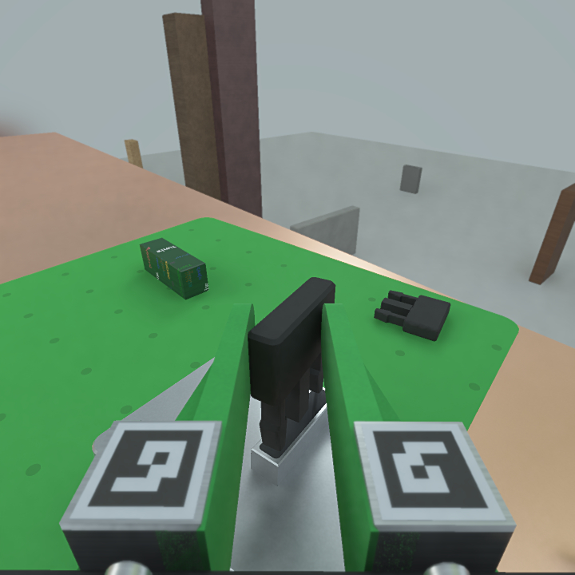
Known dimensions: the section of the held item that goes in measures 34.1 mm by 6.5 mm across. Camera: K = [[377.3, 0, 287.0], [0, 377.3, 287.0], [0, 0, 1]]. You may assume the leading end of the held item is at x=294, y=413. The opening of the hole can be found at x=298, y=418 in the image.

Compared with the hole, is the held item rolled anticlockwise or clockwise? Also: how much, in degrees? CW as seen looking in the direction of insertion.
anticlockwise, 6°

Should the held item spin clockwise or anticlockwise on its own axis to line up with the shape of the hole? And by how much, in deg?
clockwise, 6°

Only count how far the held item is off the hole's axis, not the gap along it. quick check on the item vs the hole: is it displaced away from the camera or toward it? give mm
toward the camera, 2.5 mm

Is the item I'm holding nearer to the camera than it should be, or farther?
It's nearer than it should be.

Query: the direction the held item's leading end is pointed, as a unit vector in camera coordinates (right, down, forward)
[0.00, 0.89, 0.45]

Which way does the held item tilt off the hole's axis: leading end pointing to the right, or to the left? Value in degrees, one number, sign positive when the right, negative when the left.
2

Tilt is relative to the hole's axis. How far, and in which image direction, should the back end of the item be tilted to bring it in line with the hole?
2° to the right

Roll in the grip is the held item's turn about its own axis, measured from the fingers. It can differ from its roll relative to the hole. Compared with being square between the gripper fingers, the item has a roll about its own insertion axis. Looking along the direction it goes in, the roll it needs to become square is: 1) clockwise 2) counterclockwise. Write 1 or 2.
2

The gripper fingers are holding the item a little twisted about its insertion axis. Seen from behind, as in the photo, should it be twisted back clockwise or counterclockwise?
Counterclockwise

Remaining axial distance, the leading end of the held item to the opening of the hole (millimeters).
4.8 mm

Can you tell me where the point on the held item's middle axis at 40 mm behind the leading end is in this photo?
x=296, y=306

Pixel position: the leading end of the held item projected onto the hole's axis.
x=299, y=408

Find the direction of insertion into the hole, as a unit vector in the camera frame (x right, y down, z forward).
[-0.04, 0.89, 0.45]

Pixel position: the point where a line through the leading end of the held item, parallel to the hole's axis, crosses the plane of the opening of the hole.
x=294, y=424
